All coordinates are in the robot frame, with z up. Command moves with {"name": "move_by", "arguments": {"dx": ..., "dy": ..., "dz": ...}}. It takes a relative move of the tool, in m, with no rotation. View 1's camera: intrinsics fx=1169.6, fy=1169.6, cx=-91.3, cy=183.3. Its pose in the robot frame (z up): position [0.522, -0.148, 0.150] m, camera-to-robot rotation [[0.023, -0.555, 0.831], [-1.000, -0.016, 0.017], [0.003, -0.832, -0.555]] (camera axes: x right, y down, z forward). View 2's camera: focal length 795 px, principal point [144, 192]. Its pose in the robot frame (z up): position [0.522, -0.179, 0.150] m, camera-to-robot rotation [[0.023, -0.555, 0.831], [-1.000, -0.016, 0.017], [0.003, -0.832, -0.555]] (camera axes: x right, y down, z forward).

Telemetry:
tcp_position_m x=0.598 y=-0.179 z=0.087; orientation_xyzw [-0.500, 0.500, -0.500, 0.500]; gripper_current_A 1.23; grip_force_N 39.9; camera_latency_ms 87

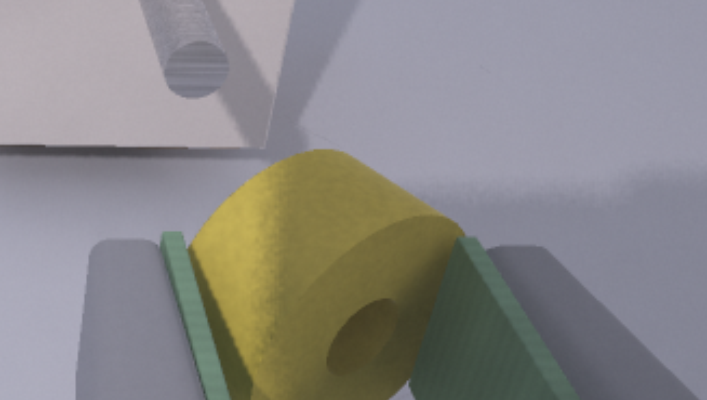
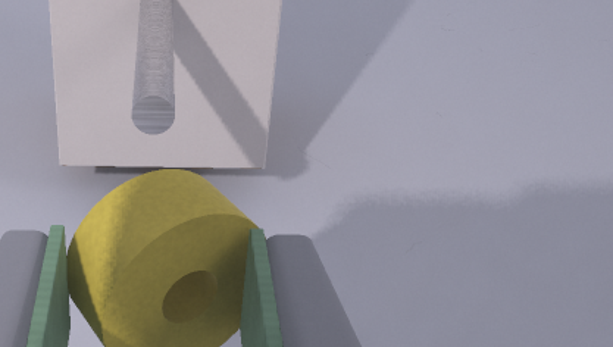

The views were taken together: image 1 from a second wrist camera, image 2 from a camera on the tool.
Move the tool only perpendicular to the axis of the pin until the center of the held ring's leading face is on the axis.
{"name": "move_by", "arguments": {"dx": 0.000, "dy": 0.000, "dz": -0.001}}
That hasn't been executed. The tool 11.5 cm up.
{"name": "move_by", "arguments": {"dx": 0.000, "dy": 0.000, "dz": 0.115}}
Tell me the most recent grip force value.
39.9 N
